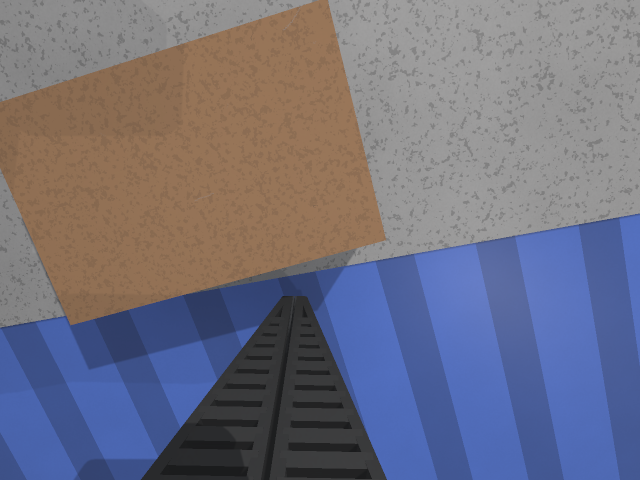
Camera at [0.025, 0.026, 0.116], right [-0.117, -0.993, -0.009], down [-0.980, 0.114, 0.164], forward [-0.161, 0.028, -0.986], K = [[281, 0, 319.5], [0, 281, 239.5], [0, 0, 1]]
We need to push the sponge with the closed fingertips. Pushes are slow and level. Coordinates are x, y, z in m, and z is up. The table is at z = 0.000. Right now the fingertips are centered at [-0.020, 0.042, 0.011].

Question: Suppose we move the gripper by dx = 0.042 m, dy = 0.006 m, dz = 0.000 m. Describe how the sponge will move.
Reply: It slides, and turns counterclockwise by about 15° (seen from above).

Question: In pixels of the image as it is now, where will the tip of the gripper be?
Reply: [266, 208]

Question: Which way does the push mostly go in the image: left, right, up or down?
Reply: up

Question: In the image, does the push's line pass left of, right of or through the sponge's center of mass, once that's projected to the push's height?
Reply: Right of it

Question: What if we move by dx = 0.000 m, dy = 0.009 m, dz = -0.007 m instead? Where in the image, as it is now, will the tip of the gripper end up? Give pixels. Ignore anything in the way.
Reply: [276, 306]
